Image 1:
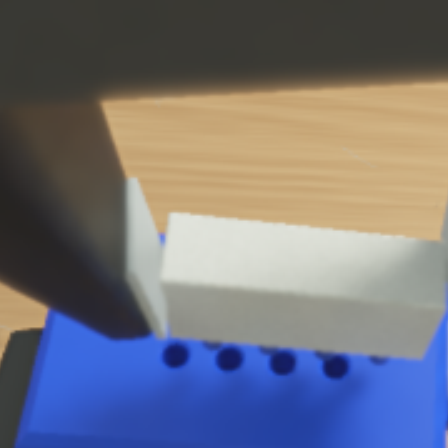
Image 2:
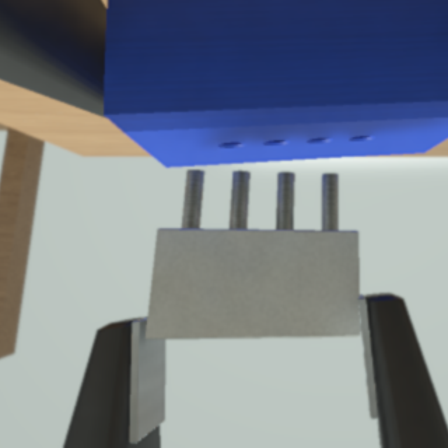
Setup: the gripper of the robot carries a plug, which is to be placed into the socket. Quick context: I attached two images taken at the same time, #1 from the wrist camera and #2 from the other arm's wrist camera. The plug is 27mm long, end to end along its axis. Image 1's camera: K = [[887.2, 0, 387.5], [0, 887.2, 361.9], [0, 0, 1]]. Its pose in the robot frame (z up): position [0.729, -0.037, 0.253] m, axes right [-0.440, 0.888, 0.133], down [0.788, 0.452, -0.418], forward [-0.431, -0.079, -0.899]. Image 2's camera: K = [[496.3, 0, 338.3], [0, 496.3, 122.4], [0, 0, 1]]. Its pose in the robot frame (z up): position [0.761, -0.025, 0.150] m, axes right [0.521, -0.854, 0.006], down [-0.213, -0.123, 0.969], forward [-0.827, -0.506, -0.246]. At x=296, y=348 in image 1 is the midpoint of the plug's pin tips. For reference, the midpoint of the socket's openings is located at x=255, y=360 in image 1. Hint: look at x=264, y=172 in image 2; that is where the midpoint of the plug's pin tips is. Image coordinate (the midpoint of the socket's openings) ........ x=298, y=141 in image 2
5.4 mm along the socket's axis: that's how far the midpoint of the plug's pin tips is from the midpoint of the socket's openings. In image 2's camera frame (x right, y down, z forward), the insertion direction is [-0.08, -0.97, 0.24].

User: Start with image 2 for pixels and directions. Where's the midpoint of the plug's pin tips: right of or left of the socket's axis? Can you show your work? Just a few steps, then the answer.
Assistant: Leading end at x=264, y=172, socket at x=298, y=141
Gap along the axis ≈ 5.4 mm
Pushed straight in, it lands at x=262, y=143
Its miss has a component of 35.4 px left
Scale that way ≈ 5.48 px/mm
Offset = 35.4 / 5.48 = 6.5 mm
Answer: left
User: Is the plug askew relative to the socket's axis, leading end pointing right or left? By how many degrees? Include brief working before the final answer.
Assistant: Leading end at x=264, y=172
20 mm back along its center line: x=258, y=289
If it were straight, that would be at x=269, y=289
The difference has a component of 10.7 px left
At about 5.99 px/mm, that's 10.7 / 5.99 = 1.8 mm
Its tail end leans asin(1.8 / 20) = 5° that way, so its leading end points right
Answer: right, 5°
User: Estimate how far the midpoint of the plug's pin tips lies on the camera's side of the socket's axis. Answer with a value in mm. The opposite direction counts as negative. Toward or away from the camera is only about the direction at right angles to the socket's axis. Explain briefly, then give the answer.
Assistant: Image 2: leading end at x=264, y=172, socket at x=298, y=141
Image 1: leading end at x=296, y=348, socket at x=255, y=360
Let g be the gap along the axis, d the offset away from image 2's camera, and s the offset to the right in image 2
s ≈ -6.5 mm
In image 2 it looks 5.1 mm out along the axis: 0.98 g + 0.21 d + 0.01 s = 5.1
In image 1 it looks 0.6 mm out along the axis: 0.43 g + 0.88 d + 0.21 s = 0.6
Solving: g = 5.4 mm, d = -0.4 mm
Answer: 0.4
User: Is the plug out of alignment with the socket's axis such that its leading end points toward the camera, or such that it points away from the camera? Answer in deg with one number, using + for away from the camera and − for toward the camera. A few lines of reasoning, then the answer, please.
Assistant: If it were straight, the plug would be seen about 81° from end-on
It's seen about 78° from end-on
Its tail end leans 81 - 78 = 3° toward the camera, so its leading end points away from the camera
Answer: 3
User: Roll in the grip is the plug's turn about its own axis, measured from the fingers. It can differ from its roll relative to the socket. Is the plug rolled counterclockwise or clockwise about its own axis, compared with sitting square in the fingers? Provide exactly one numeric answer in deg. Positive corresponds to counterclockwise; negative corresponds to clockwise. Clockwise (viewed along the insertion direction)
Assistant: -8
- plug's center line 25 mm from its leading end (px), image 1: x=307, y=268
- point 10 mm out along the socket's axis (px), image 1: x=249, y=329
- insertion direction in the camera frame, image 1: [-0.06, 0.42, 0.90]
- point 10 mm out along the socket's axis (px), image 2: x=301, y=196
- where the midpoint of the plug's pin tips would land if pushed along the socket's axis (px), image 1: x=298, y=364
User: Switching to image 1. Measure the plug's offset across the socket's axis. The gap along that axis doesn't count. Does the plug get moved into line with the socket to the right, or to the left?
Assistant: left
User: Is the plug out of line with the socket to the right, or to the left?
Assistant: right
